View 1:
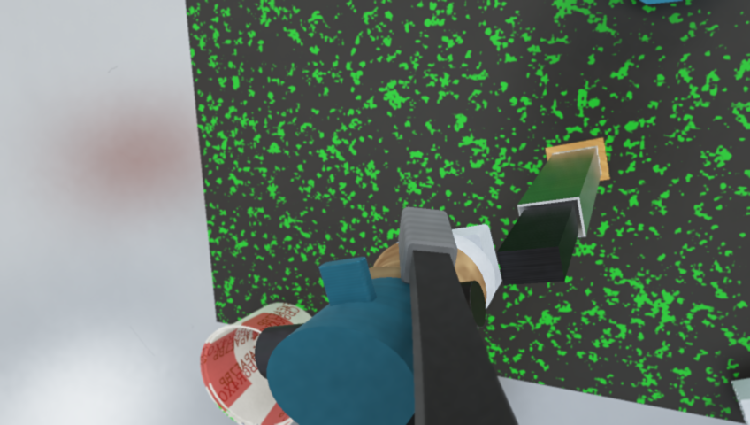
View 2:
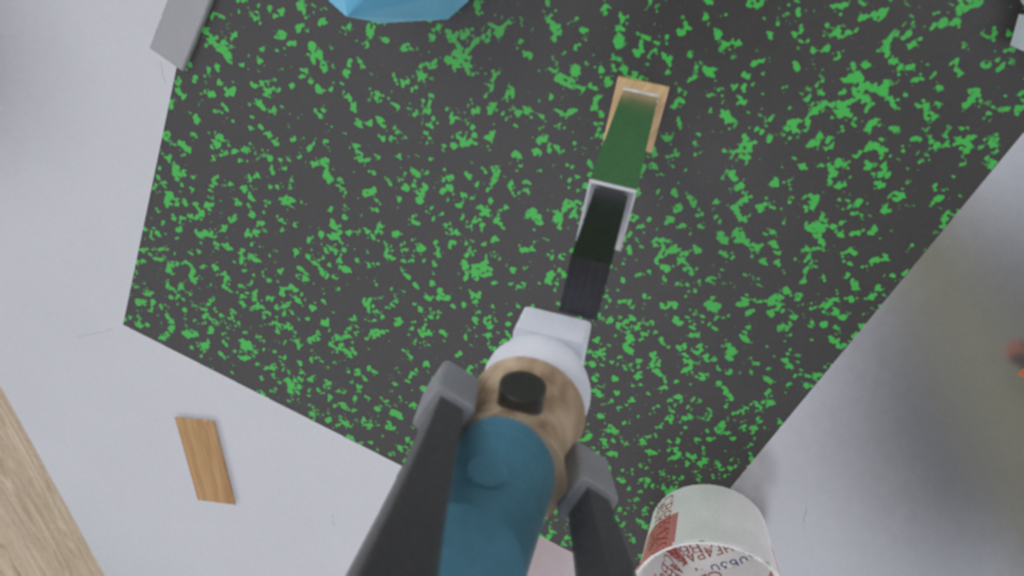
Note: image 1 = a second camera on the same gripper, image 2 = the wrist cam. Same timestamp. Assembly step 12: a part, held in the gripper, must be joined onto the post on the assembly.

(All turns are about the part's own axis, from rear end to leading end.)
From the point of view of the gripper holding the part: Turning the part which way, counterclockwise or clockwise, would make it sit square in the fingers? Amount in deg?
25° clockwise
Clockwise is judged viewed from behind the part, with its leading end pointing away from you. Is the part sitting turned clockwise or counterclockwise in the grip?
counterclockwise
